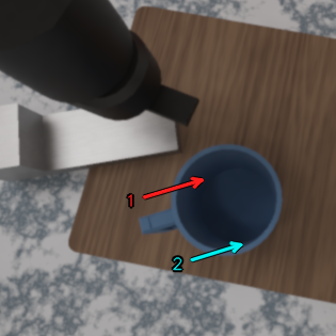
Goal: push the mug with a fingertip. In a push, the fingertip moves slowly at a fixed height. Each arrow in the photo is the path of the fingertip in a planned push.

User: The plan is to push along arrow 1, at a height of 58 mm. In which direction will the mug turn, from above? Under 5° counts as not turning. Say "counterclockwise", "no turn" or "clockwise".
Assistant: clockwise
